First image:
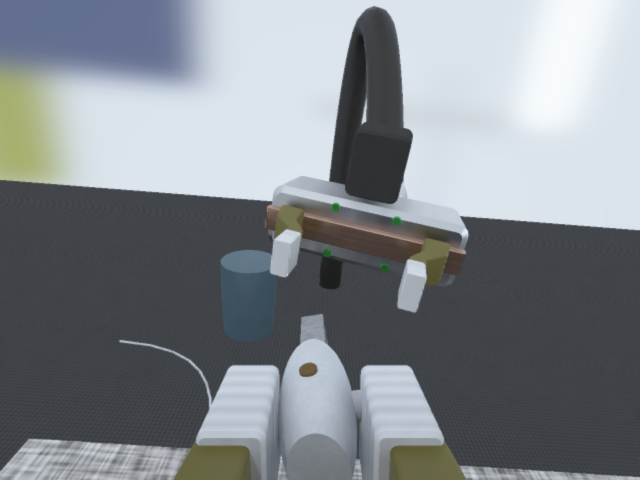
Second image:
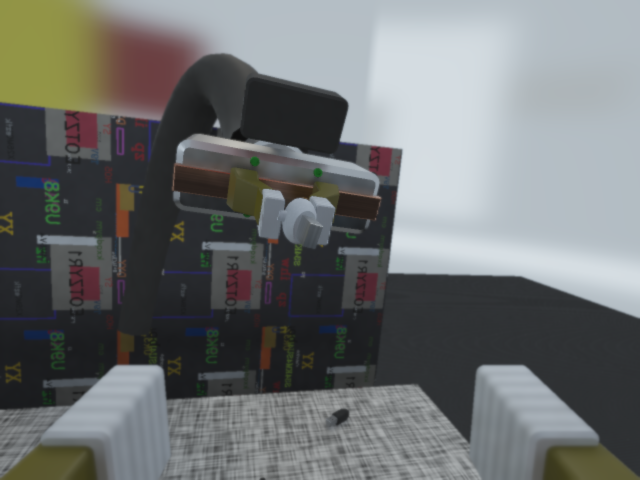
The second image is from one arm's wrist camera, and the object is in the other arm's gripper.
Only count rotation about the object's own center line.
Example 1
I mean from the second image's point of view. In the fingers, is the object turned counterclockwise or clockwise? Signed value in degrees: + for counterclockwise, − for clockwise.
-9
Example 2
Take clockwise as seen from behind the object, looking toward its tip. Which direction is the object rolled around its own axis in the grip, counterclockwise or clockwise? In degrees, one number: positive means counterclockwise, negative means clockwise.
+9
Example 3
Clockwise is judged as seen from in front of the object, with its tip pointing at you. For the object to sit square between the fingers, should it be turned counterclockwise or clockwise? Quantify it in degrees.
Counterclockwise, 9 deg
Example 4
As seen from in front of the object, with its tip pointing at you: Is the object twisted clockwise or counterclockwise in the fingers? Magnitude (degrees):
Clockwise, 9 deg
